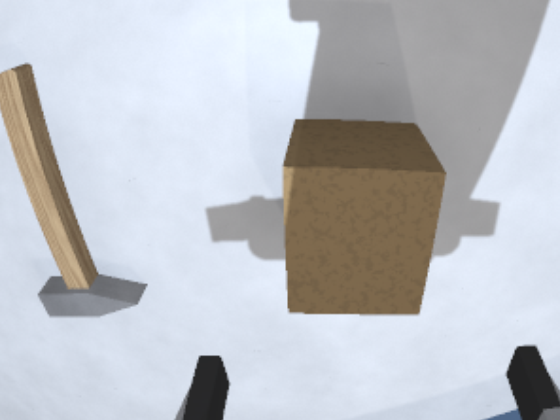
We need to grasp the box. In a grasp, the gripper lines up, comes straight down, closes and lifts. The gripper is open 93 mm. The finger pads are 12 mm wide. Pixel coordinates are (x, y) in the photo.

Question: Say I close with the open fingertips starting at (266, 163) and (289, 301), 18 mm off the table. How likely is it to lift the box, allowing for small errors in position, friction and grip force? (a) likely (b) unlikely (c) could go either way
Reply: b
